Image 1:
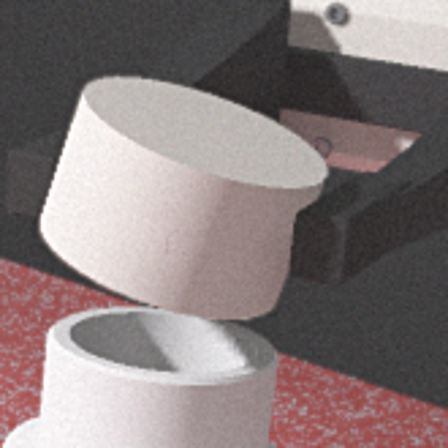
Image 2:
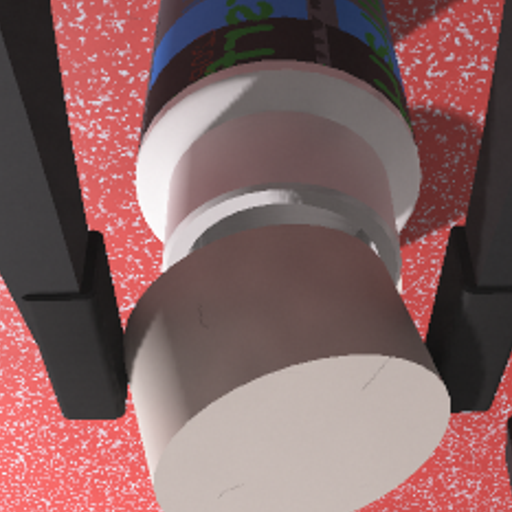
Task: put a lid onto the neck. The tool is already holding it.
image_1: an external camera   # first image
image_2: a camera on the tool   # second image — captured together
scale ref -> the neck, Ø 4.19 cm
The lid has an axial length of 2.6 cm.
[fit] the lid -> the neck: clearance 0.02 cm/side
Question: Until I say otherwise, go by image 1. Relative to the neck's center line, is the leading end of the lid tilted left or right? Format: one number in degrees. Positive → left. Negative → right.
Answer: 13

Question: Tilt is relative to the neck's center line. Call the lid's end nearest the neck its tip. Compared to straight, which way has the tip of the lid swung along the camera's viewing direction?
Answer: Away from the camera

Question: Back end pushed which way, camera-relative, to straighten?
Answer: Away from the camera.

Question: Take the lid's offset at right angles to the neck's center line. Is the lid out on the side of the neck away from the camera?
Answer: Yes

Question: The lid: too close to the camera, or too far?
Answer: Too far

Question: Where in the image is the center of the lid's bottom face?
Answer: [158, 259]

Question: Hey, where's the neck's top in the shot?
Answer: [163, 341]

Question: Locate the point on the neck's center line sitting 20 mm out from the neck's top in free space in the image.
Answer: [174, 234]

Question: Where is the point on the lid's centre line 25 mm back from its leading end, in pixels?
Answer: [204, 133]

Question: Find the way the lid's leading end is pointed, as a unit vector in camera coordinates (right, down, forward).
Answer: [-0.27, 0.86, 0.44]

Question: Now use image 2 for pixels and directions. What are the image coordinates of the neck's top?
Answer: [282, 276]

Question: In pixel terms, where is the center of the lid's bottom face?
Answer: [259, 328]

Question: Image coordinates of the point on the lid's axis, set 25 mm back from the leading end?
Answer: [305, 454]

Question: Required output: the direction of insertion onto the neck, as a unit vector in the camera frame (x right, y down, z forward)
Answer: [-0.03, -0.78, 0.63]

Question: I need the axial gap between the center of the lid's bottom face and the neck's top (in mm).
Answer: 13.9 mm

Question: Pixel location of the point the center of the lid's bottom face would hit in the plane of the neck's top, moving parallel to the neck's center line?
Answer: [258, 265]

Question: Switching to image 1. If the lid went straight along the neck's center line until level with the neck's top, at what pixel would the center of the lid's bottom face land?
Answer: [150, 332]

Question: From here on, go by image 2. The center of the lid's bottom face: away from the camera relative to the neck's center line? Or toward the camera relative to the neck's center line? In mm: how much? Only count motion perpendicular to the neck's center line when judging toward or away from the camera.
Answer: toward, 2.9 mm

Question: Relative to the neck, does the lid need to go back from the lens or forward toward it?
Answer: Back from the lens, 2.9 mm.

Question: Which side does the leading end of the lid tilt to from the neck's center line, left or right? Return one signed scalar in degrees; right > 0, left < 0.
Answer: -14

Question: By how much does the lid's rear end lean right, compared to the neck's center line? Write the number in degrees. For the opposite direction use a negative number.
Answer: 14
